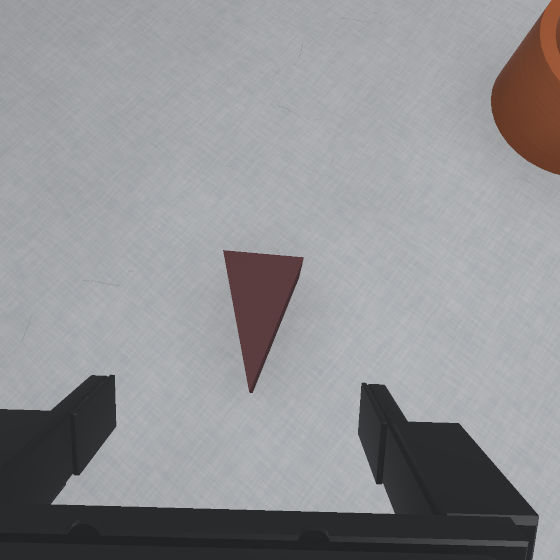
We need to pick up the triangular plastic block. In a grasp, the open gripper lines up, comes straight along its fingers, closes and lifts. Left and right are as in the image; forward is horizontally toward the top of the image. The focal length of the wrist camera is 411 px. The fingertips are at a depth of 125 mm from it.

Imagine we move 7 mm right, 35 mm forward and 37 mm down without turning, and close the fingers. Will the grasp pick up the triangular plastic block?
No
